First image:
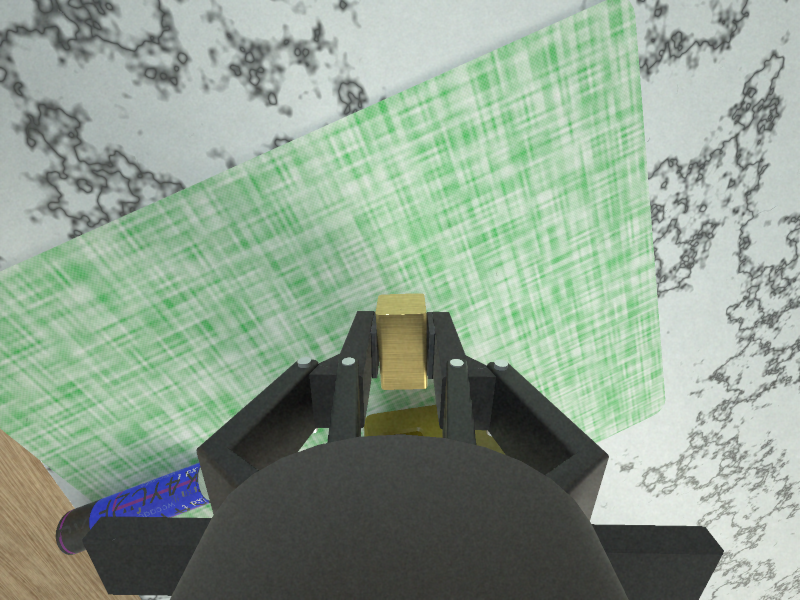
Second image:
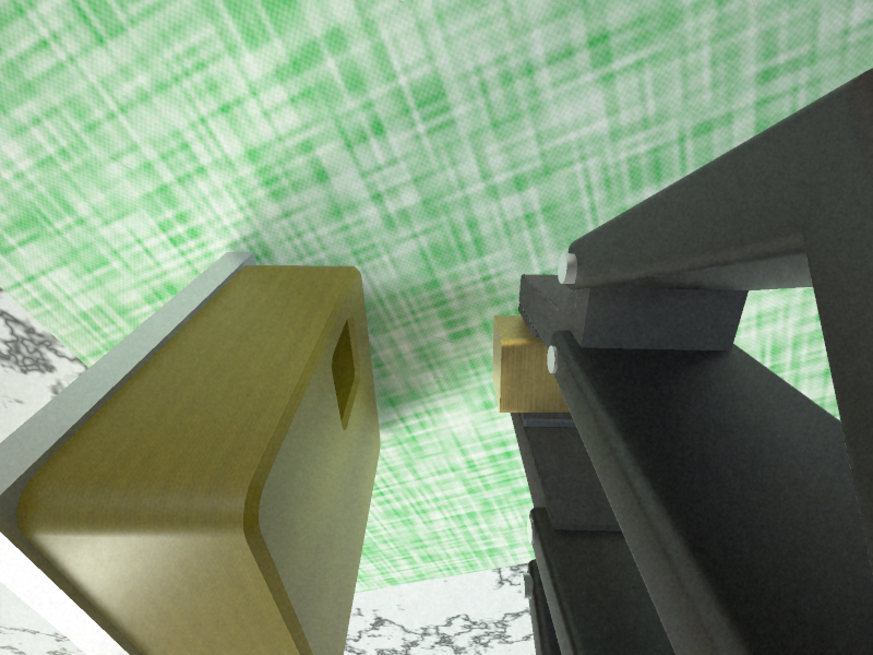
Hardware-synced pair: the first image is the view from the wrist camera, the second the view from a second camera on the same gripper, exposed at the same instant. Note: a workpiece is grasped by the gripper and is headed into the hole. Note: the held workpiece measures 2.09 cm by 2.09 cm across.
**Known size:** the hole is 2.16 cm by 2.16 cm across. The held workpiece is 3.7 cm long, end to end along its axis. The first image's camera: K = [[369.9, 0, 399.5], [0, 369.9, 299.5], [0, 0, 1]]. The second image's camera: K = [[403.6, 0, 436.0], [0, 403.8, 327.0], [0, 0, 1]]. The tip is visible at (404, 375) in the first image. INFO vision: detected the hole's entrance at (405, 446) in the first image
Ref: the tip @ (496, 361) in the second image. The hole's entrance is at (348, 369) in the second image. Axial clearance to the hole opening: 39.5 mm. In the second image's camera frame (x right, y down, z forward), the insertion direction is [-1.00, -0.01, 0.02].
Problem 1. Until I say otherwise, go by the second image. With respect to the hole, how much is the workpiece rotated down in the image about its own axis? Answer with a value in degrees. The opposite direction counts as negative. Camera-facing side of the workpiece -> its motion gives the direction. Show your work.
Across its tip, its midline runs from (495, 395) to (497, 325)
Matched to the hole, that would run from (495, 390) to (498, 329)
So it's rolled about 13° up in the image
Final answer: -13
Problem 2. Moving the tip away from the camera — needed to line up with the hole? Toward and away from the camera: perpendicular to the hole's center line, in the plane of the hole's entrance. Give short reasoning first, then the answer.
The second image: tip at (496, 361), hole at (348, 369)
The first image: tip at (404, 375), hole at (405, 446)
Let g be the gap along the axis, d the offset away from the second image's camera, and s the offset downward in the second image
s ≈ -2.6 mm
In the second image it looks 39.3 mm out along the axis: 0.97 g + 0.23 d = 39.3
In the first image it looks 31.2 mm out along the axis: 0.71 g + 0.64 d - 0.31 s = 31.2
Solving: g = 39.7 mm, d = 3.5 mm
Final answer: No
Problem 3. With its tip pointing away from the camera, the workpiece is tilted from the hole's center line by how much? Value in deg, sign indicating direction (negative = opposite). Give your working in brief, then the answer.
If it were straight, the workpiece would be seen about 97° from end-on
It's seen about 95° from end-on
Its rear end leans 97 - 95 = 2° towards the camera, so its tip points away from the camera
Final answer: 2
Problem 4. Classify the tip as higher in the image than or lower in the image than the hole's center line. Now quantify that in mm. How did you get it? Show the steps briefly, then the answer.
Tip at (496, 361), hole at (348, 369)
Gap along the axis ≈ 39.5 mm
Pushed straight in, it lands at (351, 360)
Its miss has a component of 9.6 px up in the image
Scale that way ≈ 3.74 px/mm
Offset = 9.6 / 3.74 = 2.6 mm
Final answer: Higher, 2.6 mm
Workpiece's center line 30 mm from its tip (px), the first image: (401, 318)
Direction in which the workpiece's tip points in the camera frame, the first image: [0.04, 0.91, 0.41]
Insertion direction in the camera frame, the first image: [0.01, 0.92, 0.39]
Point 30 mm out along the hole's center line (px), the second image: (461, 371)
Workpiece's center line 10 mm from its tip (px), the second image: (533, 361)
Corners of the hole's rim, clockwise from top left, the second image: (351, 313), (360, 374), (344, 429), (332, 362)
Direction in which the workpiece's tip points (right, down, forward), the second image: [-1.00, 0.02, 0.05]
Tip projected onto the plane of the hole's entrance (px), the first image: (404, 440)
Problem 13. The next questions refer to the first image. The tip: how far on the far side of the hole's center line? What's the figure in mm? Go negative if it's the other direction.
4.5
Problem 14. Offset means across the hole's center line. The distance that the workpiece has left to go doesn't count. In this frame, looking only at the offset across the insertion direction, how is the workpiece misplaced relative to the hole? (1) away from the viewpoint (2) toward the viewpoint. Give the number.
1
